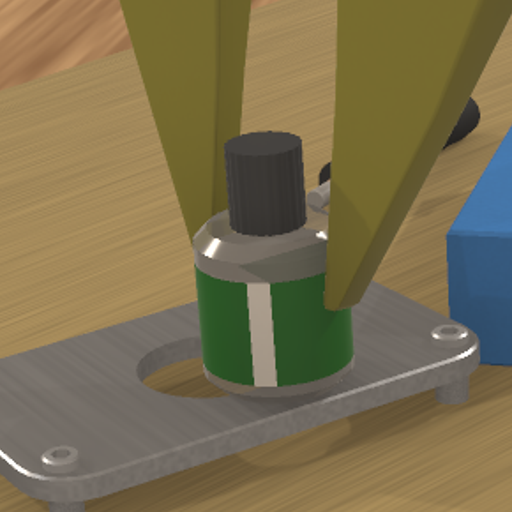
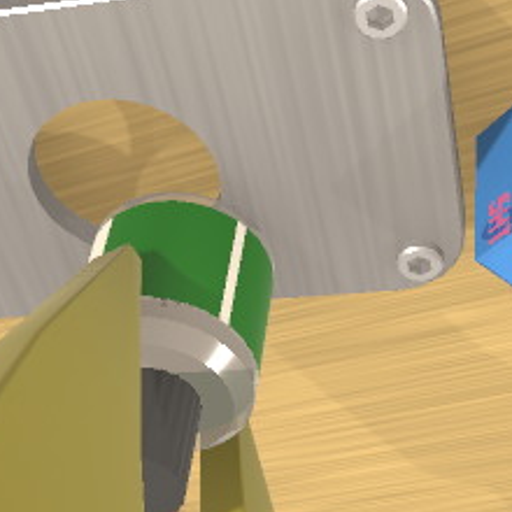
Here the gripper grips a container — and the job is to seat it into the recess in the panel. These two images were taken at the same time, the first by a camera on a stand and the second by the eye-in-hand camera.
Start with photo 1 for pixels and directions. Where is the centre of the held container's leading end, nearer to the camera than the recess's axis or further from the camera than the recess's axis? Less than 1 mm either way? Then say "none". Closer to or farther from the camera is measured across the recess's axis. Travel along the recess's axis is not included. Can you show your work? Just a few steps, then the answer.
Photo 1: leading end at [279, 377], recess at [211, 365]
Photo 2: leading end at [186, 251], recess at [123, 180]
Let g be the gap along the axis, d the offset away from photo 1's camera, and s the offset to the right in photo 1
s ≈ 9.8 mm
In photo 1 it looks -2.5 mm out along the axis: 0.91 g + 0.41 d - 0.01 s = -2.5
In photo 2 it looks 6.0 mm out along the axis: 0.65 g - 0.76 d + 0.02 s = 6.0
Solving: g = 0.6 mm, d = -7.1 mm
Answer: Nearer
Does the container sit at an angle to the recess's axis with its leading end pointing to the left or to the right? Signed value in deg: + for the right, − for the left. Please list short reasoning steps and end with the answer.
Leading end at [279, 377]
30 mm back along its center line: [265, 185]
If it were straight, that would be at [265, 185]
The difference has a component of 0.0 px to the right
At about 7.11 px/mm, that's 0.0 / 7.11 = 0.0 mm
Its back end leans asin(0.0 / 30) = 0° that way
Answer: 0
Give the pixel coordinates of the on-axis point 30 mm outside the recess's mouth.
[196, 178]
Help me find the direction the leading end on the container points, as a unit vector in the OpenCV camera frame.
[0.12, 0.93, 0.34]
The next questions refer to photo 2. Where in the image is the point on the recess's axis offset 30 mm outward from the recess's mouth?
[69, 367]
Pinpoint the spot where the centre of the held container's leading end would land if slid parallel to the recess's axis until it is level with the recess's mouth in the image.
[186, 248]
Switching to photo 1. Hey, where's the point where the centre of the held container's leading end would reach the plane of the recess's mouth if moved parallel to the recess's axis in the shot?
[279, 380]
